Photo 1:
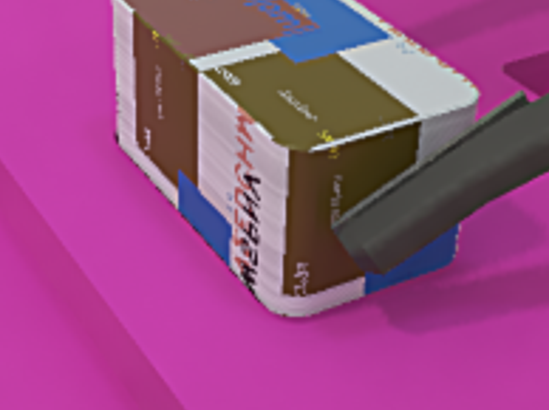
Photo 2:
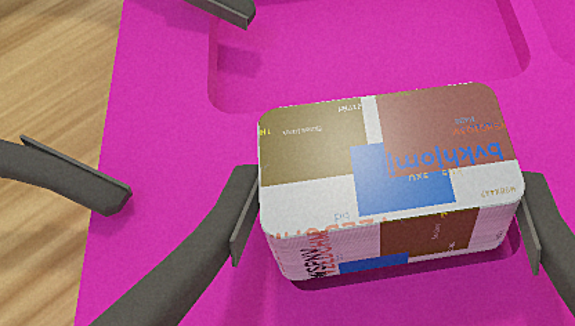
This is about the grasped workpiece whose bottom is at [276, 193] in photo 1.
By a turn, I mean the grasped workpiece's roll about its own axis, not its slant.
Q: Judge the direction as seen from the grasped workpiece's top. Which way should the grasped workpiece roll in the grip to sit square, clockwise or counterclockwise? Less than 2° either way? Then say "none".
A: clockwise
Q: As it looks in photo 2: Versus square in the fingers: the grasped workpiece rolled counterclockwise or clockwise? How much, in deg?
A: counterclockwise, 10.9°
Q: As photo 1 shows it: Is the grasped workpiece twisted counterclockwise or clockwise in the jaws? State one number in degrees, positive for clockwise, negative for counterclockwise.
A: -10.9
